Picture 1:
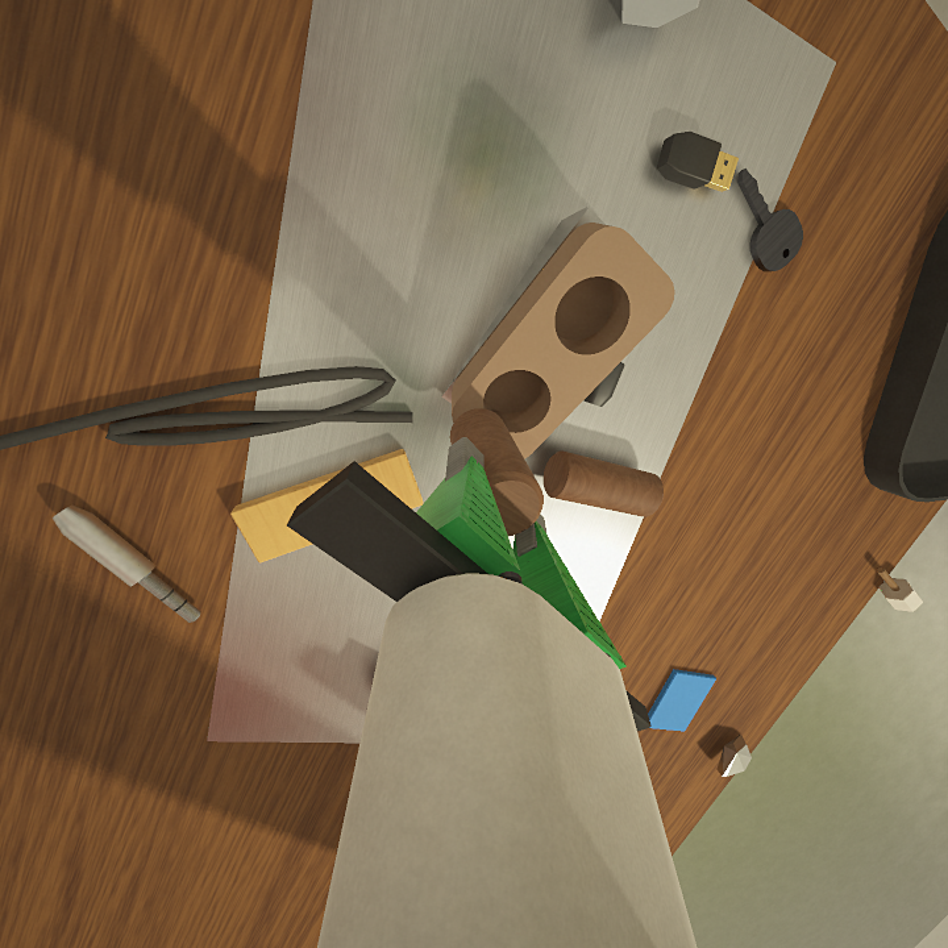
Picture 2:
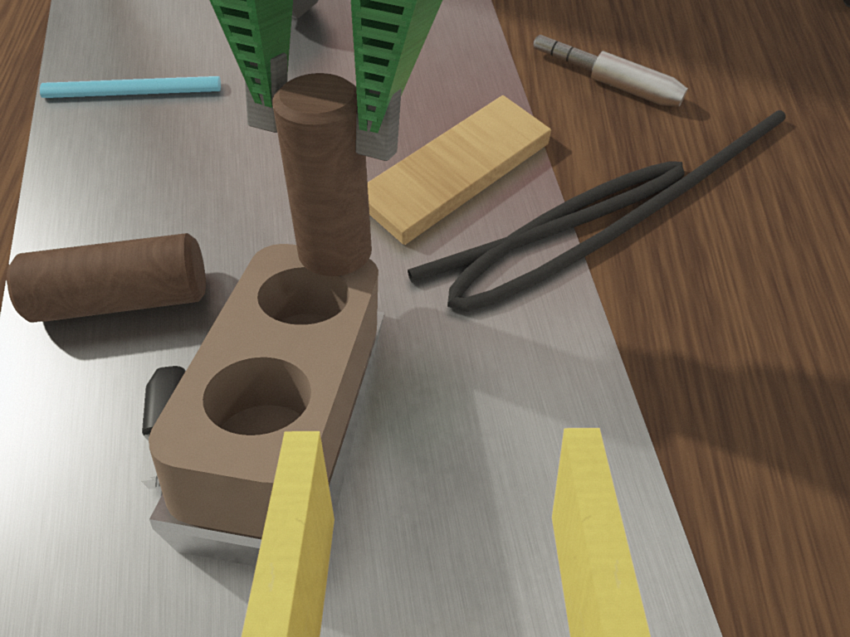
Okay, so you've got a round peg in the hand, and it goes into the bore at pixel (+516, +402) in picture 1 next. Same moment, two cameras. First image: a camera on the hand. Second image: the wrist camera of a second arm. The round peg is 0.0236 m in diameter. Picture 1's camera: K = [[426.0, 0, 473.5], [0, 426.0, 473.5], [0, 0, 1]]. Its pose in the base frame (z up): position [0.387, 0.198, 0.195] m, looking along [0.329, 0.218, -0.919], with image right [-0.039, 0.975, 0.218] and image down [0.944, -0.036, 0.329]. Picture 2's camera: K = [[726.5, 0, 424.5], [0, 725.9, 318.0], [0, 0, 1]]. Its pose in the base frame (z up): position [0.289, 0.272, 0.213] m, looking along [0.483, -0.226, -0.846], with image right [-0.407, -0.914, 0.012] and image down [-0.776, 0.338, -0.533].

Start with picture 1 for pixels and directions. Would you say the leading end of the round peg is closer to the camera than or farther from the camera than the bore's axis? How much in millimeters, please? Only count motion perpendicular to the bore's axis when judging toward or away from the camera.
farther, 9.5 mm
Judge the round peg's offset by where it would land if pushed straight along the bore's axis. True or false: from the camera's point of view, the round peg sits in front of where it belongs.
False
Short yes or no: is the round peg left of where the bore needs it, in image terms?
Yes
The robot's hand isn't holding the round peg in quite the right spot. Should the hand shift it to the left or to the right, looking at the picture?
It should shift it to the right.
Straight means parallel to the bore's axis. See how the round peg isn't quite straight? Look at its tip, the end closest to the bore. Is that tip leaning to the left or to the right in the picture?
Left
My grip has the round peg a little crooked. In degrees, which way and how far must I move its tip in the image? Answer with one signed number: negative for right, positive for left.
-7°
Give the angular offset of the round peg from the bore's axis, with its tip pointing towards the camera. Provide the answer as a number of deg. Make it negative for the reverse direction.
-4
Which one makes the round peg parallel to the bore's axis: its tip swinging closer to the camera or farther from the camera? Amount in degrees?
closer, 4°
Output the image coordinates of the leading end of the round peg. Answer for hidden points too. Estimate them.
(477, 433)
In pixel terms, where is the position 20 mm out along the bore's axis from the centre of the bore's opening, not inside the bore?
(523, 424)
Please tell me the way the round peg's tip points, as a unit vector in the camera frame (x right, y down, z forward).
[-0.15, -0.47, 0.87]
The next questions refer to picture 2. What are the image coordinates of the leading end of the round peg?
(335, 254)
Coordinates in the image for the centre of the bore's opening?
(303, 294)
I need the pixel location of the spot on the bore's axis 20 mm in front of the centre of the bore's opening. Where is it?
(300, 240)
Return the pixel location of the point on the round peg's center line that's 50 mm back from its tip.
(320, 120)
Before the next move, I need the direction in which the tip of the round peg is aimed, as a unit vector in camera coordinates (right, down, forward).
[-0.01, 0.67, 0.75]
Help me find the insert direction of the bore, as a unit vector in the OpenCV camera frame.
[-0.06, 0.75, 0.66]
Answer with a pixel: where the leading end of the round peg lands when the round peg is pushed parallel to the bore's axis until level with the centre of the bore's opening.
(335, 258)
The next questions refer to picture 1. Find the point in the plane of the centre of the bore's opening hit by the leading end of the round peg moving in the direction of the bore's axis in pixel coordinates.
(477, 432)
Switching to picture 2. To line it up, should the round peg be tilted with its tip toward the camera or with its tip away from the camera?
Tilt it 7° with its tip toward the camera.
